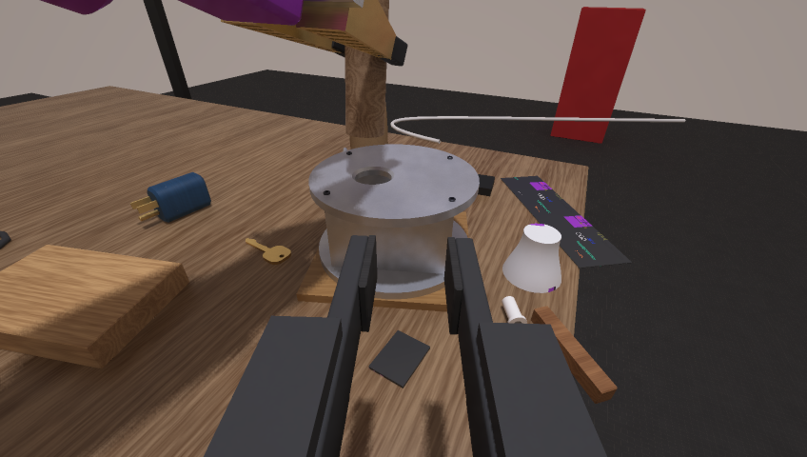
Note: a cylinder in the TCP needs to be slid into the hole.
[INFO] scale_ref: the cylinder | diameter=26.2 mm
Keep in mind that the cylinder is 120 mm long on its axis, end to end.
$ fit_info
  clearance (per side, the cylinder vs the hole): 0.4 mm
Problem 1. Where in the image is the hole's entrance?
(373, 175)
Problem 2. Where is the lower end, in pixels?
(365, 133)
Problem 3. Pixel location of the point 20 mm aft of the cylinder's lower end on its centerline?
(365, 102)
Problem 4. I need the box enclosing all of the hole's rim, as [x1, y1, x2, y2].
[354, 167, 391, 183]
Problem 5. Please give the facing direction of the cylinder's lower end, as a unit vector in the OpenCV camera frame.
[-0.07, 0.88, 0.47]
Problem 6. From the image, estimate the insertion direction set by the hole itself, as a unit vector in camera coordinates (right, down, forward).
[-0.01, 0.83, 0.55]
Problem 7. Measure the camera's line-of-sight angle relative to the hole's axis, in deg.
64.9
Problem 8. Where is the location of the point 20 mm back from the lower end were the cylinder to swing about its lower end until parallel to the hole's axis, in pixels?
(363, 103)
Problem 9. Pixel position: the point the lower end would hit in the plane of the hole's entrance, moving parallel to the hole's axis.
(367, 173)
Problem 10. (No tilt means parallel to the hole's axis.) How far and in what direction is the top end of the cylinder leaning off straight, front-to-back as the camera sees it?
5.1° away from the camera
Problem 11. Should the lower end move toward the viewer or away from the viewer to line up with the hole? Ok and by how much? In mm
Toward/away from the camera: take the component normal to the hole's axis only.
2 mm toward
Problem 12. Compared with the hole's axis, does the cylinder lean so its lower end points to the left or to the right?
left
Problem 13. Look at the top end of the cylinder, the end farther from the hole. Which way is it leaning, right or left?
Right
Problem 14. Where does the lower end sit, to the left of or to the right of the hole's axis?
left
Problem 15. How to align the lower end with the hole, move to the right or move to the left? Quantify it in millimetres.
5 mm right
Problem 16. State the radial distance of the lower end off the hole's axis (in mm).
5
